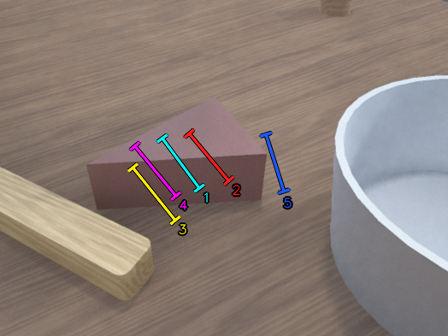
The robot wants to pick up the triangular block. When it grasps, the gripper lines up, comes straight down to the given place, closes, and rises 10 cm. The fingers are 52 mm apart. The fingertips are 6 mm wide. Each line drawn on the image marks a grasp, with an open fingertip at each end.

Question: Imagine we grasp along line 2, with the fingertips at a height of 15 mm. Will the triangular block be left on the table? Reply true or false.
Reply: true
